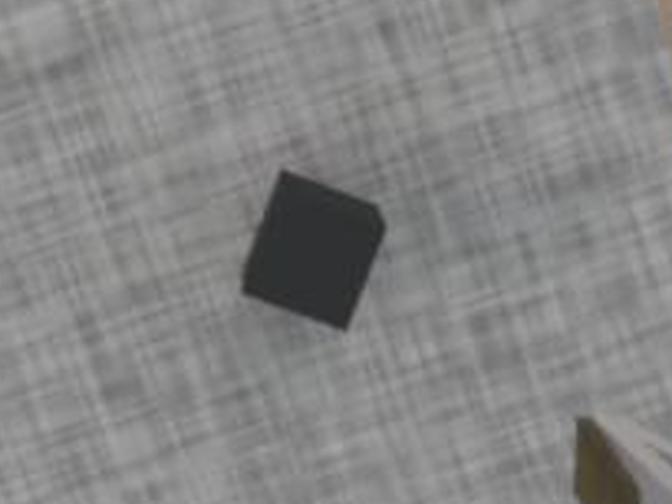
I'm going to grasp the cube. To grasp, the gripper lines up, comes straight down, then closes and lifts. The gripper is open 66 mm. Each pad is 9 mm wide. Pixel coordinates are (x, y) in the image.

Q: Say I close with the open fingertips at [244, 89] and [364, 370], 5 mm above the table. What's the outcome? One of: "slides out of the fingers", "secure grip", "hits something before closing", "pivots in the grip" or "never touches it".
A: secure grip
